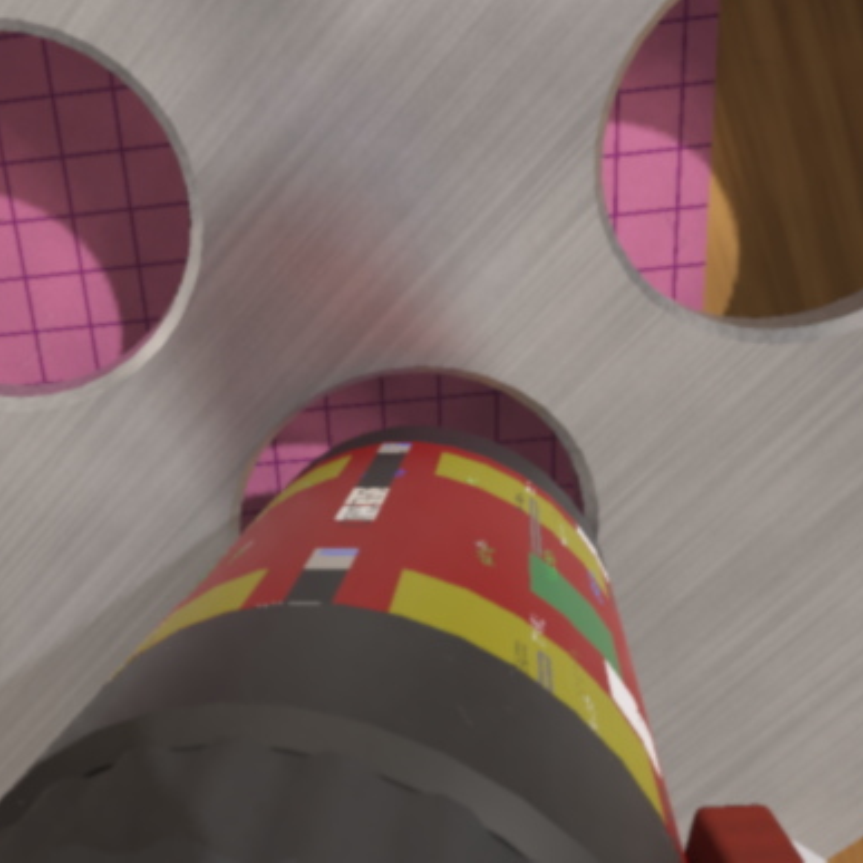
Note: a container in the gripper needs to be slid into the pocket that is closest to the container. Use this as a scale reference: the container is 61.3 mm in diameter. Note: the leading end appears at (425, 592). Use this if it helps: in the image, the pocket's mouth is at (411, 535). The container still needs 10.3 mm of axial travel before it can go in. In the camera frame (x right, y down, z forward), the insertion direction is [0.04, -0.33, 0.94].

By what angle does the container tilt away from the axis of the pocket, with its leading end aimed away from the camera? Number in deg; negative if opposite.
18
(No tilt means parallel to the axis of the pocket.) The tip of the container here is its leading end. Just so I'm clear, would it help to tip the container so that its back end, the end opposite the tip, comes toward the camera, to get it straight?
No
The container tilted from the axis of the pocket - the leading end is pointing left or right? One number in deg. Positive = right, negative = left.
11
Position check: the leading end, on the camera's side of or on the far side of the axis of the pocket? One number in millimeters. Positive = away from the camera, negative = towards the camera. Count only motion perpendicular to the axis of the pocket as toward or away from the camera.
5.3
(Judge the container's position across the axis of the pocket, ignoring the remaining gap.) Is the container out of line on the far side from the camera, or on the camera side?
On the far side from the camera, 5.3 mm.
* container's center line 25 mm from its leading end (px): (410, 649)
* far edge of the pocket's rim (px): (452, 671)
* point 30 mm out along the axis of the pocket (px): (443, 638)
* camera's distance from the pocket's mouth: 18.9 cm
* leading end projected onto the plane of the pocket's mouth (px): (415, 560)
